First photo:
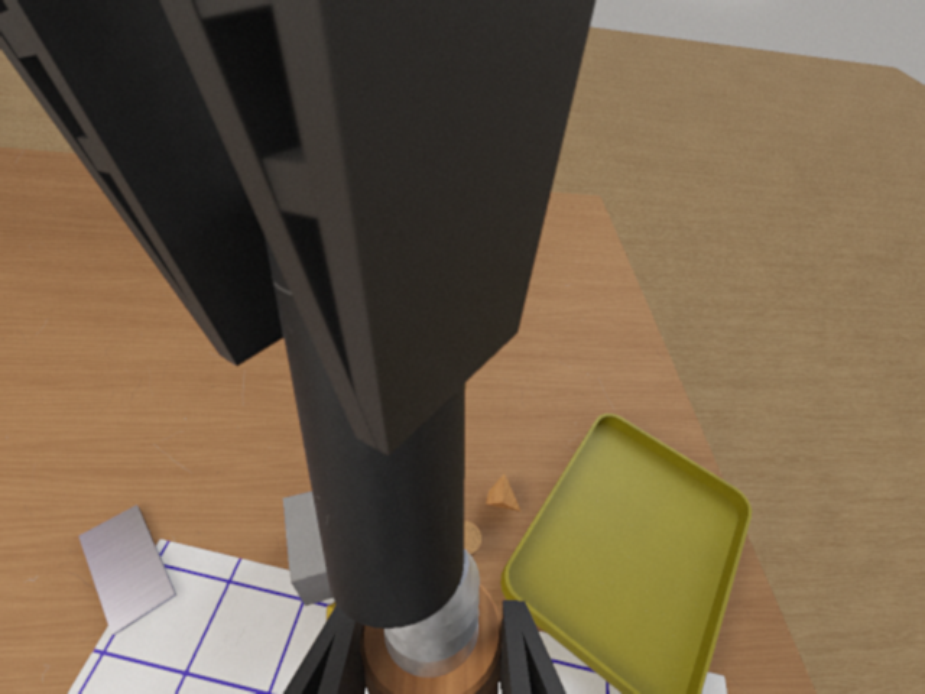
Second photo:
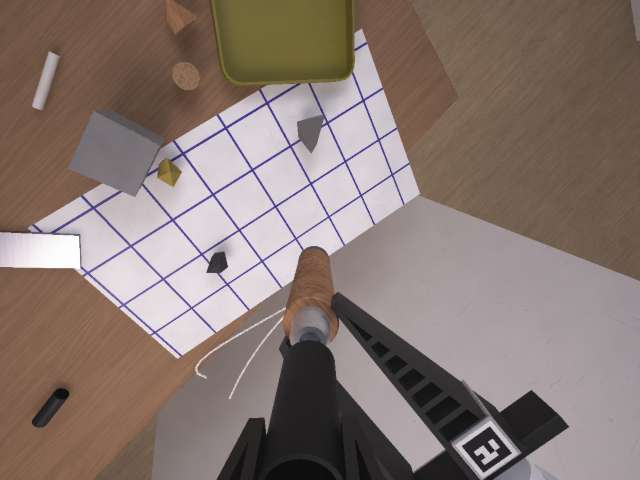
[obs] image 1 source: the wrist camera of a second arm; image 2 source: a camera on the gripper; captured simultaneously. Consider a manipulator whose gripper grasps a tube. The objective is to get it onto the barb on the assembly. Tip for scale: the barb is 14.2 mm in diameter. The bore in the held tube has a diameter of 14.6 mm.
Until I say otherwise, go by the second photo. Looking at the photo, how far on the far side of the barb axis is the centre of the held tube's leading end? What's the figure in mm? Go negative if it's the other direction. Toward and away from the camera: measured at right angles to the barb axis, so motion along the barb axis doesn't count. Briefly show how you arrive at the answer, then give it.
The second photo: leading end at (309, 364), barb at (309, 341)
The first photo: leading end at (397, 564), barb at (428, 563)
Let g be the gap along the axis, d the offset away from the second photo's camera, and s the offset to the right in the second photo
s ≈ 0.1 mm
In the second photo it looks 6.8 mm out along the axis: 0.45 g + 0.89 d = 6.8
In the first photo it looks 0.2 mm out along the axis: 0.62 g - 0.52 d - 0.59 s = 0.2
Solving: g = 4.8 mm, d = 5.2 mm
=> +5.2

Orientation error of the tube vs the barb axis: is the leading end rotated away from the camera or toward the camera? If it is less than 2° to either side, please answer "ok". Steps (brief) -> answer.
If it were straight, the tube would be seen about 30° from end-on
It's seen about 29° from end-on
Its rear end leans 30 - 29 = 1° toward the camera, so its leading end points away from the camera
=> ok

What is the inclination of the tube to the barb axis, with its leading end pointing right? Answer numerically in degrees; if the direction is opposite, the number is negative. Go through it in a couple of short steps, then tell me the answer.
Leading end at (309, 364)
30 mm back along its center line: (304, 432)
If it were straight, that would be at (305, 434)
The difference has a component of 1.1 px left
At about 4.35 px/mm, that's 1.1 / 4.35 = 0.3 mm
Its rear end leans asin(0.3 / 30) = 1° that way, so its leading end points right
=> +1
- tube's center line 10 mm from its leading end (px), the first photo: (392, 505)
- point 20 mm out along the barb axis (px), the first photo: (423, 448)
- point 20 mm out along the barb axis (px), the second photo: (308, 376)
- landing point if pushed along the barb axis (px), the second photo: (309, 356)
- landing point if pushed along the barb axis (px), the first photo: (399, 589)

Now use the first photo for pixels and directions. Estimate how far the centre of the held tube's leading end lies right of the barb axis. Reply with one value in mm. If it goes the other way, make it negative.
-4.1

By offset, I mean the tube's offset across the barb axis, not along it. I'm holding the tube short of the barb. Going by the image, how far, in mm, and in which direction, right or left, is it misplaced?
4.1 mm, left

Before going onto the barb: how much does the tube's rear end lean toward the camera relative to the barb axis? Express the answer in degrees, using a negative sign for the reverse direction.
-1
